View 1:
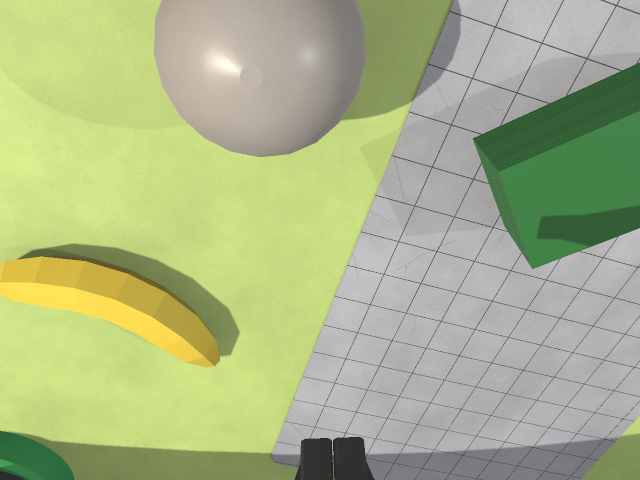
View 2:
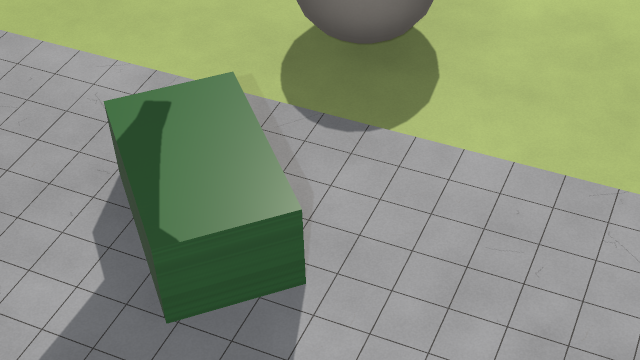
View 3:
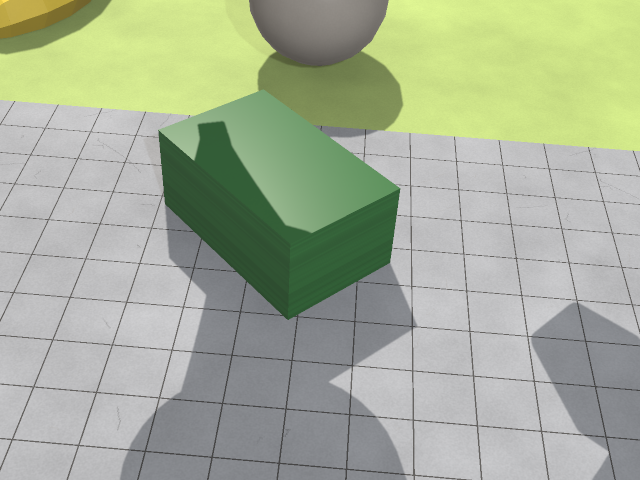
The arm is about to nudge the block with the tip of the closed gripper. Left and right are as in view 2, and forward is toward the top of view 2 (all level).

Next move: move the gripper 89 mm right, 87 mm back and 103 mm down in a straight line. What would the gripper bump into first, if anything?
Nothing
